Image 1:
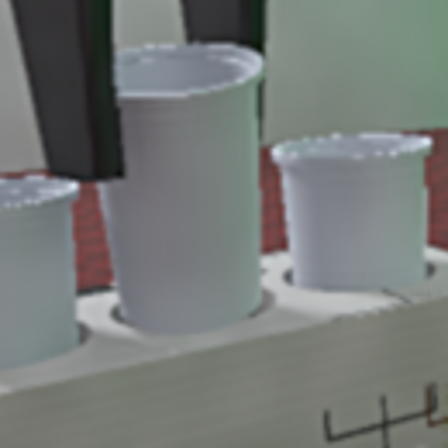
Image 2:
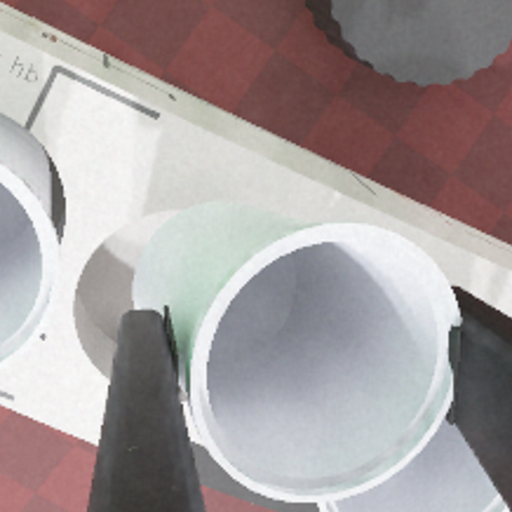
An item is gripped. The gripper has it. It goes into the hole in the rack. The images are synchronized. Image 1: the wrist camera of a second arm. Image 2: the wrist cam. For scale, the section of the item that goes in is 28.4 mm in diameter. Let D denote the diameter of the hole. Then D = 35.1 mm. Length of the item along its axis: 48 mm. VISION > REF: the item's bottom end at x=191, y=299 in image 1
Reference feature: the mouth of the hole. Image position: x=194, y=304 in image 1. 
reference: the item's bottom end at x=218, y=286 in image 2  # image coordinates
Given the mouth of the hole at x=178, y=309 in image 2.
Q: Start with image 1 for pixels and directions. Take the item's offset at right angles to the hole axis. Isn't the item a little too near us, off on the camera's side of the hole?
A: Yes

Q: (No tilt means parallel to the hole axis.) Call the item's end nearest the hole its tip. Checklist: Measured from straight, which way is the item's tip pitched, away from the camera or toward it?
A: The tip is pitched 12° away from the camera.

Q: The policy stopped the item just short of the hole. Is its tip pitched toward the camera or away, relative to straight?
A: Its tip is pitched away from the camera.

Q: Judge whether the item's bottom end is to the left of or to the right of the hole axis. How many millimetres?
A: 0 mm
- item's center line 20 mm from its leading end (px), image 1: x=182, y=208
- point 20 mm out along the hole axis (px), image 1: x=186, y=210
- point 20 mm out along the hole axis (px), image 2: x=189, y=358
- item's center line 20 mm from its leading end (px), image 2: x=257, y=314
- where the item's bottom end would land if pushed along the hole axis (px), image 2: x=216, y=279
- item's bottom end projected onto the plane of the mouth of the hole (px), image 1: x=192, y=315
